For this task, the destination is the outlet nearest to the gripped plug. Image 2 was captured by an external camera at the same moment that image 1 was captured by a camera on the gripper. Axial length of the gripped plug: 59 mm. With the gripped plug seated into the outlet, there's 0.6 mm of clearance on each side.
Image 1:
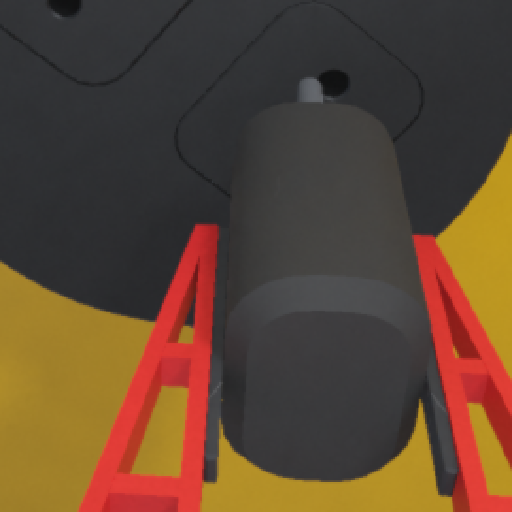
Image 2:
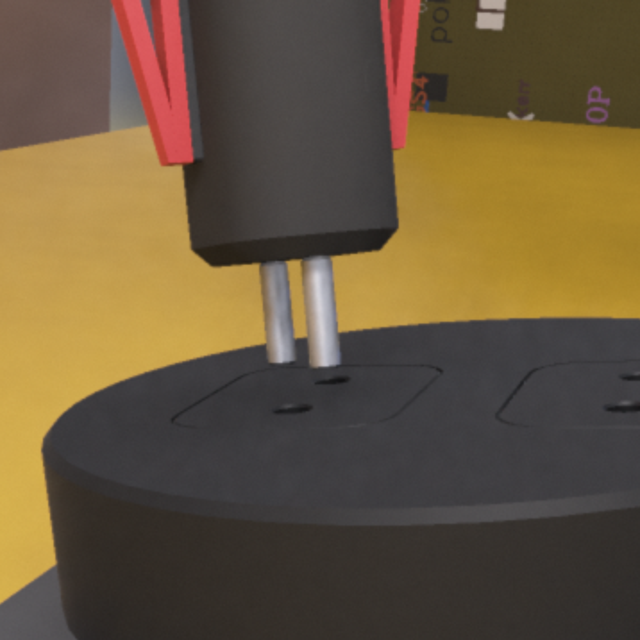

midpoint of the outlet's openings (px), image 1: (297, 120)
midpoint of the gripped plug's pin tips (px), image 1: (305, 131)
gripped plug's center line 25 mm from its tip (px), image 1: (311, 222)
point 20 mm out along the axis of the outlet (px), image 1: (306, 175)
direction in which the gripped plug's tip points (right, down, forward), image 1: [0.04, -0.50, 0.87]
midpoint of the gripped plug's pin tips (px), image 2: (303, 366)
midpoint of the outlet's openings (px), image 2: (312, 394)
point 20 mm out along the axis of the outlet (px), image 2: (301, 258)
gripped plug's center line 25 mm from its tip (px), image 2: (287, 194)
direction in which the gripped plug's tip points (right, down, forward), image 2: [0.09, 0.99, 0.14]
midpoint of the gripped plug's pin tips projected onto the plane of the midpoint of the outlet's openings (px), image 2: (305, 394)
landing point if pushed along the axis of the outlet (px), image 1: (303, 121)
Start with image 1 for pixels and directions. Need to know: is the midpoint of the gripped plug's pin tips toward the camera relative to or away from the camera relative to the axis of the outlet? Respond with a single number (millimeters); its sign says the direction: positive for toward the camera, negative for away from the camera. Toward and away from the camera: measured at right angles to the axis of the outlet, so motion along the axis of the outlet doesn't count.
0
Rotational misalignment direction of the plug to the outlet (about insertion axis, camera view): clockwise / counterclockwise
counterclockwise
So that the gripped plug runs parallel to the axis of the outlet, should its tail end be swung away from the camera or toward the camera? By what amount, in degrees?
6 deg toward
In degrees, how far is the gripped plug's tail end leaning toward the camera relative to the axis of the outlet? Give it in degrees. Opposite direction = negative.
-6
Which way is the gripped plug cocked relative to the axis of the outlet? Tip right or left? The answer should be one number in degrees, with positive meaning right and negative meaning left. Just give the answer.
+3
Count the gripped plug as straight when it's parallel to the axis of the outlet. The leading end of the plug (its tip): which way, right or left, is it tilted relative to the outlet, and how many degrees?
Right, 3°
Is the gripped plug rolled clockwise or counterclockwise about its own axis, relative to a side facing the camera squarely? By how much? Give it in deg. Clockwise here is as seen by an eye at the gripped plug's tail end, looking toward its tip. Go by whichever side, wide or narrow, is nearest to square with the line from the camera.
8 deg clockwise
